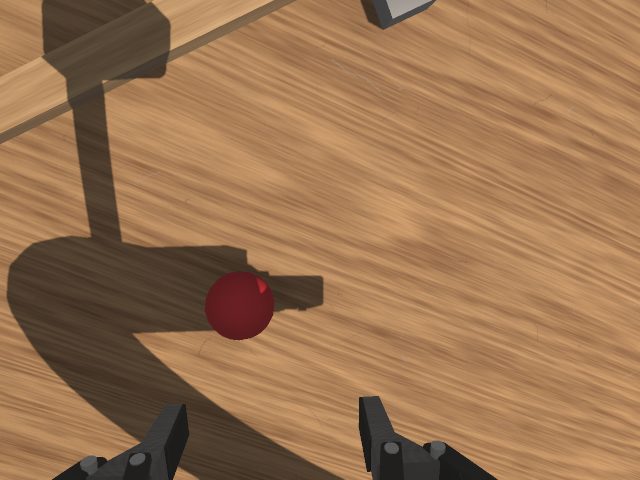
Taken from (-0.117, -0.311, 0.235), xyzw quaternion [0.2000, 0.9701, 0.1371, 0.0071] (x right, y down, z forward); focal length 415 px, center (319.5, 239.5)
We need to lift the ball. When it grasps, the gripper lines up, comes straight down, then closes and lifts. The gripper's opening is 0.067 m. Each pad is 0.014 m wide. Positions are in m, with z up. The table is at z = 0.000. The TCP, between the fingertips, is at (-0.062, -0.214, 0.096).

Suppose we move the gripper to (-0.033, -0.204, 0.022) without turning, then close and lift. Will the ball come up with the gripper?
No
